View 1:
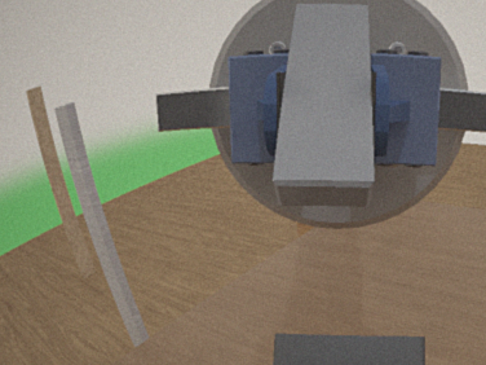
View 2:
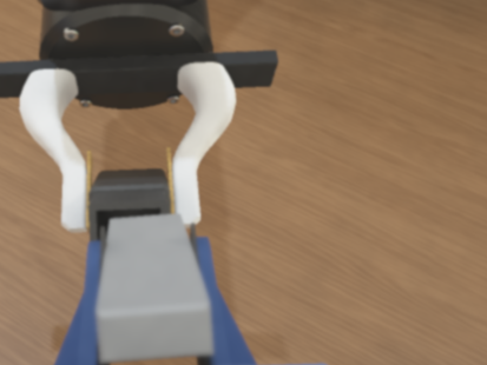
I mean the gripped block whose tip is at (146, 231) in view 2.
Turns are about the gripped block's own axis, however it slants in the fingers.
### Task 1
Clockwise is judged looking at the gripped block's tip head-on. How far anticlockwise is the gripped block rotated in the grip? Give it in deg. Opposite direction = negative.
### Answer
-2.0

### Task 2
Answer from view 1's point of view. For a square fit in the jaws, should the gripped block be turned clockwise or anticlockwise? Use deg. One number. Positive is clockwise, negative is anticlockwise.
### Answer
-2.0
